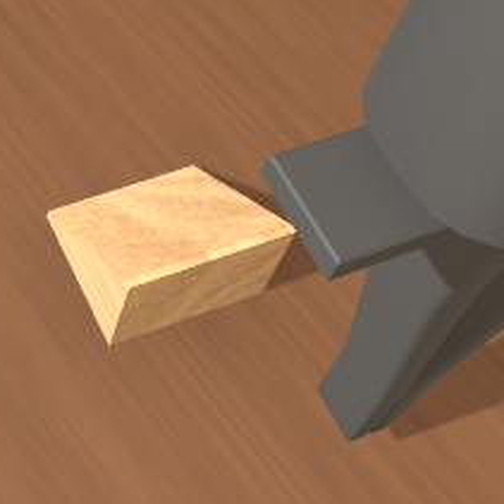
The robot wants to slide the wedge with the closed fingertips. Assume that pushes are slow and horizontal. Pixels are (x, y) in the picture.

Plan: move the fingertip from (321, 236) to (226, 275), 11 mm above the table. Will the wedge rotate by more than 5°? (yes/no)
yes
